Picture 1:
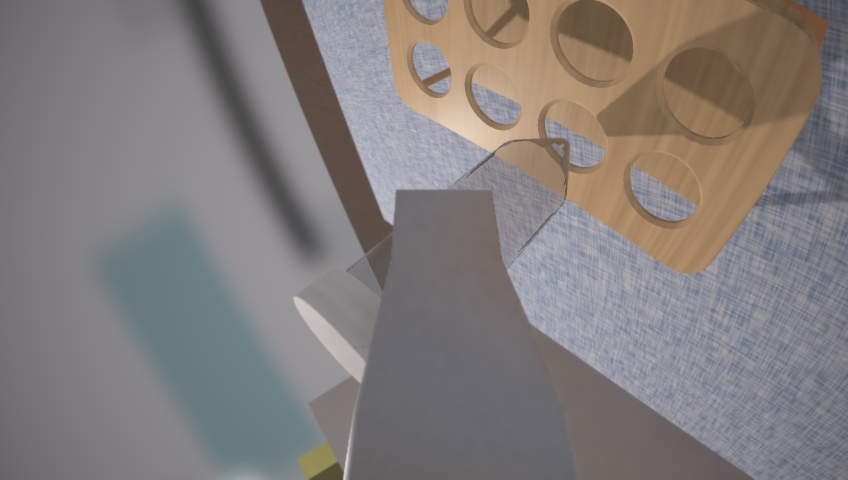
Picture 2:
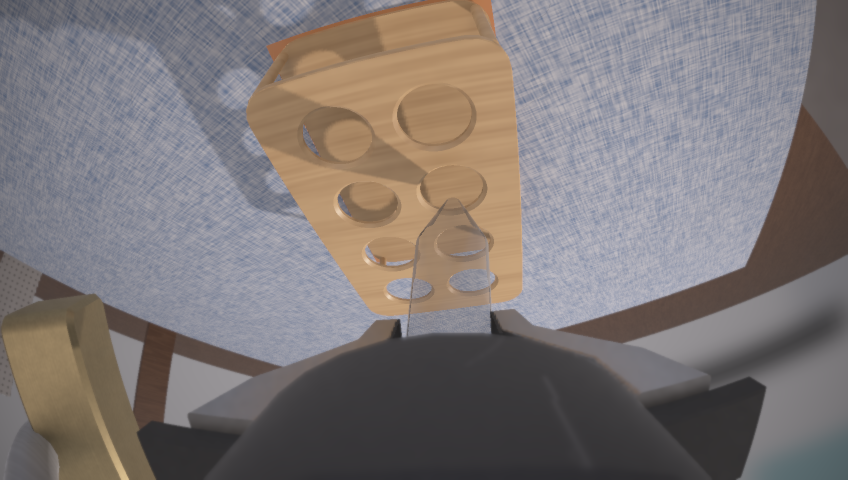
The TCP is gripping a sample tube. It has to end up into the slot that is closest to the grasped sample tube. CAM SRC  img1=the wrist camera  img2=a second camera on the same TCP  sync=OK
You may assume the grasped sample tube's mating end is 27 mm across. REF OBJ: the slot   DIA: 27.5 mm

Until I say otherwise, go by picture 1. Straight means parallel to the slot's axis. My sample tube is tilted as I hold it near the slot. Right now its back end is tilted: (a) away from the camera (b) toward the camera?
b
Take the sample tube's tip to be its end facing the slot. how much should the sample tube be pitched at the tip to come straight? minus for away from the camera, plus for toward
+6°
